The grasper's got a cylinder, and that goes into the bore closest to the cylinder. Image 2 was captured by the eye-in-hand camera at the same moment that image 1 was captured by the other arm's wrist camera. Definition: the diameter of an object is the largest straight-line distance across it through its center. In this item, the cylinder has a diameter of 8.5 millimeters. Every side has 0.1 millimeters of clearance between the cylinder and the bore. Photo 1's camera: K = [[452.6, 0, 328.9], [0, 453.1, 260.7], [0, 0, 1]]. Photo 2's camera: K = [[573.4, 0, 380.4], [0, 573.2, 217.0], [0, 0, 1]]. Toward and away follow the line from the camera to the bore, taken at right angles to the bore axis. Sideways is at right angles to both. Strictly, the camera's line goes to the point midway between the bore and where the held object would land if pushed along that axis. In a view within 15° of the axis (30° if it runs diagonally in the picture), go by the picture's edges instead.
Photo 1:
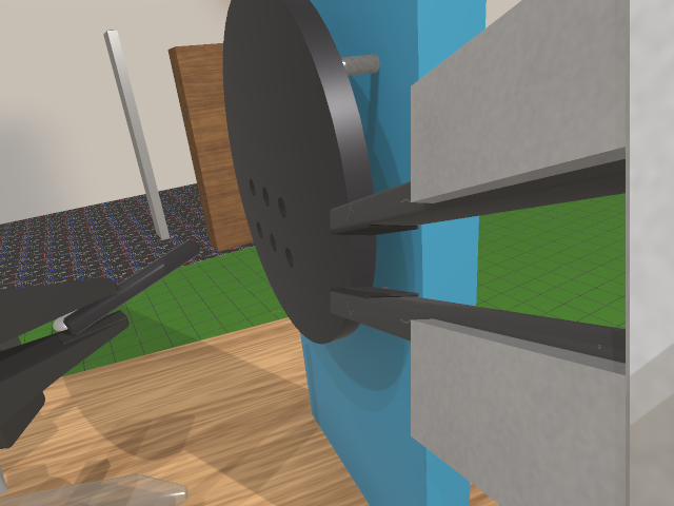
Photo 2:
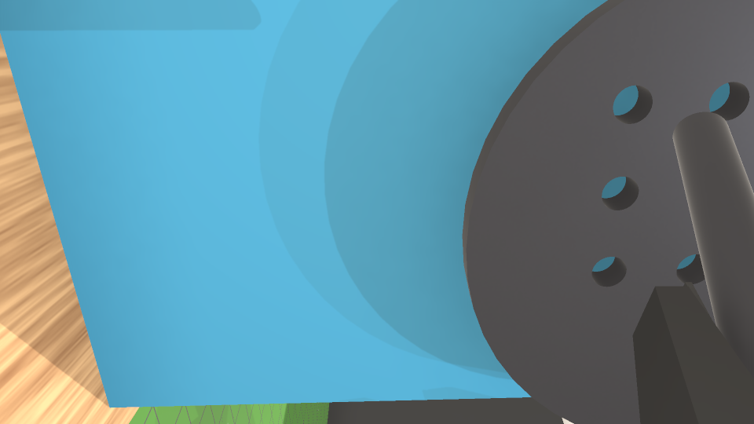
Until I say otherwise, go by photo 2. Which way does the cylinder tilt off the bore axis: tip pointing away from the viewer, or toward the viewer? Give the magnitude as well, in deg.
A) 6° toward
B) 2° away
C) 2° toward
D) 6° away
D

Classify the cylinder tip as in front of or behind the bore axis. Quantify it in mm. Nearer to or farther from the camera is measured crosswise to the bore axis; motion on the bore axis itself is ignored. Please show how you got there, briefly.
Photo 2: tip at [699, 130], bore at [632, 104]
Photo 1: tip at [196, 245], bore at [259, 230]
Let g be the gap along the axis, d the offset away from photo 2's camera, and s the offset downward in photo 2
s ≈ -1.7 mm
In photo 2 it looks 11.6 mm out along the axis: 0.44 g + 0.9 d + 0.01 s = 11.6
In photo 1 it looks 30.5 mm out along the axis: 0.97 g - 0.17 d - 0.15 s = 30.5
Solving: g = 30.8 mm, d = -2.2 mm
=> in front, 2.2 mm

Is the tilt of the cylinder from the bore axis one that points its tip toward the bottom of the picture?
no
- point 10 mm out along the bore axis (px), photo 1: [239, 234]
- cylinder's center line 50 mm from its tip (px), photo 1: [97, 308]
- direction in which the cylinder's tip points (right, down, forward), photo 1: [0.70, -0.55, 0.45]
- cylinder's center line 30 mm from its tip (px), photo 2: [733, 245]
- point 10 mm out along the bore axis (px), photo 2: [651, 115]
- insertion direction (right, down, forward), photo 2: [0.01, -0.40, 0.91]
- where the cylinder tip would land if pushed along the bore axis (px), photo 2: [630, 93]
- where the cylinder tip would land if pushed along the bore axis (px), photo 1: [258, 230]
